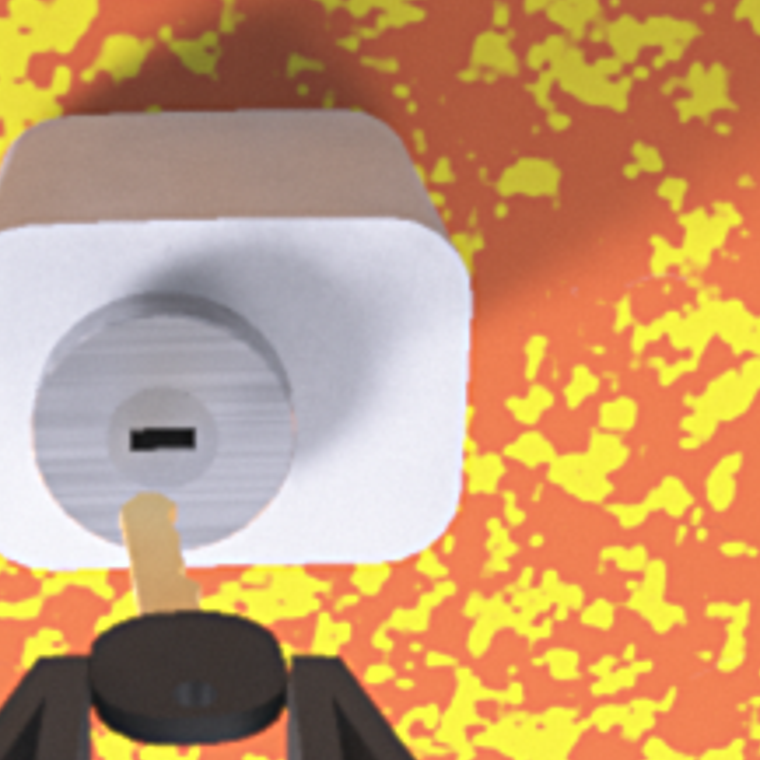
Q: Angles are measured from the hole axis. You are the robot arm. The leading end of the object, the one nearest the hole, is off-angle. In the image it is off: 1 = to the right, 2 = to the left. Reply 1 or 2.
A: 2
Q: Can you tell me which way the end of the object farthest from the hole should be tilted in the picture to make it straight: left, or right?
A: Left
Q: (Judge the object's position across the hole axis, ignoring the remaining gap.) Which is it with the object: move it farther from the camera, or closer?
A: Move it closer to the camera, 5 mm.
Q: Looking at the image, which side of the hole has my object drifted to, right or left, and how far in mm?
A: Left, 1 mm
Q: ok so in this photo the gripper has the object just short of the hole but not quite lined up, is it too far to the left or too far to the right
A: too far to the left
